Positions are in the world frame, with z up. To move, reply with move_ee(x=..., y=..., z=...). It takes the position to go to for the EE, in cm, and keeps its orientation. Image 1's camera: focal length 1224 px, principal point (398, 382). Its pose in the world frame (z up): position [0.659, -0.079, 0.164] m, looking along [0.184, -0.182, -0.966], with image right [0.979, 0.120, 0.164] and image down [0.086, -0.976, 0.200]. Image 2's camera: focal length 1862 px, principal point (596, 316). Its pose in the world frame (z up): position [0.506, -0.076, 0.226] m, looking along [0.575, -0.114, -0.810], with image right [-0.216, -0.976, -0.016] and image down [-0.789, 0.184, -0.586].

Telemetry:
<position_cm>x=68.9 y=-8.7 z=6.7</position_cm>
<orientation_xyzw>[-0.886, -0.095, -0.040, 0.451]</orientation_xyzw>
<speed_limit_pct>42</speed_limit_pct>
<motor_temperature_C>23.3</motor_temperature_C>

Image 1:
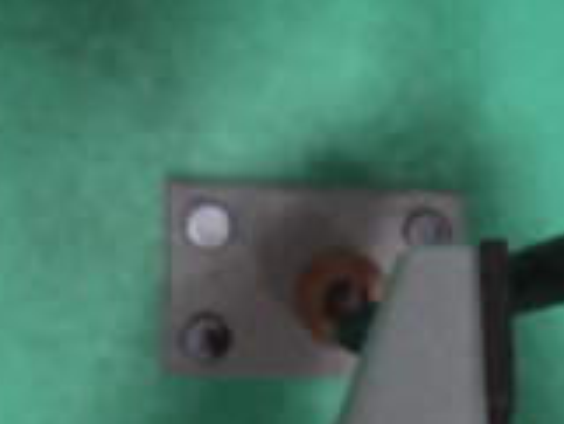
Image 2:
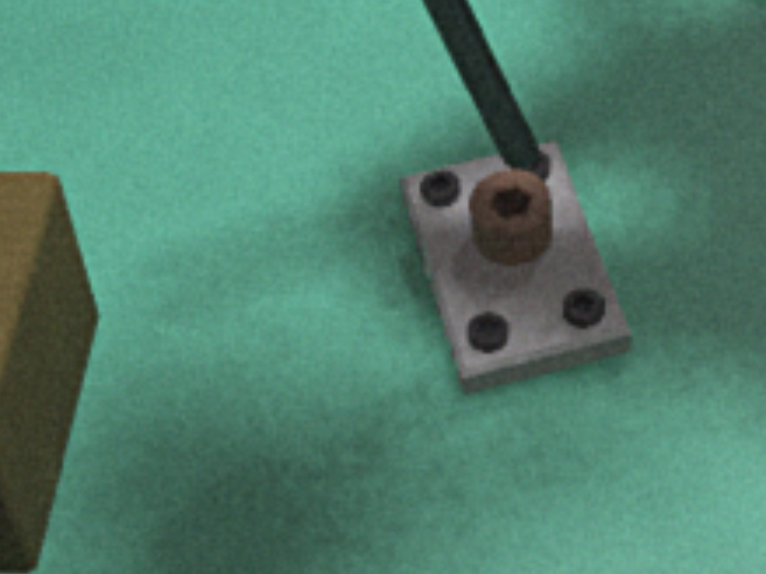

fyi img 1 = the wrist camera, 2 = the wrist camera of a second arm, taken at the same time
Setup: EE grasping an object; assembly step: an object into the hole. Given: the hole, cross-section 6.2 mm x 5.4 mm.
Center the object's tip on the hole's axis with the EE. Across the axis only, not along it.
move_ee(x=68.9, y=-8.5, z=6.7)
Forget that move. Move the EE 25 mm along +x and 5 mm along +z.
move_ee(x=71.4, y=-8.7, z=7.2)
